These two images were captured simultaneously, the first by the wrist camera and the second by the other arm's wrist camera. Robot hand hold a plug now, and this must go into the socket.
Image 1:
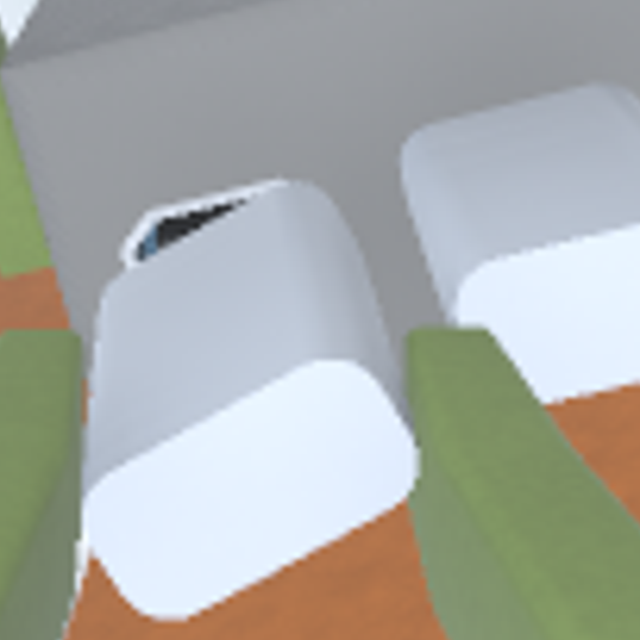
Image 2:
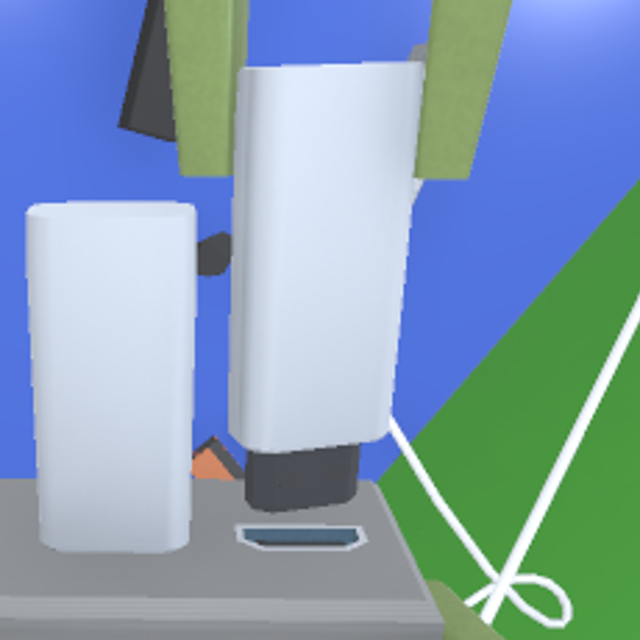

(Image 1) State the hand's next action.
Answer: Roll the plug 16.1° clockwise, as seen from its back end. Then guide it straight in.
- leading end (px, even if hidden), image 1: (227, 251)
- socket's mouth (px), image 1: (225, 236)
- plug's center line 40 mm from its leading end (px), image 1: (243, 432)
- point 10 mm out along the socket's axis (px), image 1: (226, 269)
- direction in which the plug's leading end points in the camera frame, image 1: [0.04, -0.24, 0.97]
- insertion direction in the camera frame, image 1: [0.06, -0.23, 0.97]
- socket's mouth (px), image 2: (301, 537)
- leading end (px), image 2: (303, 501)
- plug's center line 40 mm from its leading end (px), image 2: (324, 161)
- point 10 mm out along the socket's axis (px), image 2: (307, 465)
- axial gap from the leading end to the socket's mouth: 5.1 mm
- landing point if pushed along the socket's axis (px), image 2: (300, 537)
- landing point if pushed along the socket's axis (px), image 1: (227, 234)
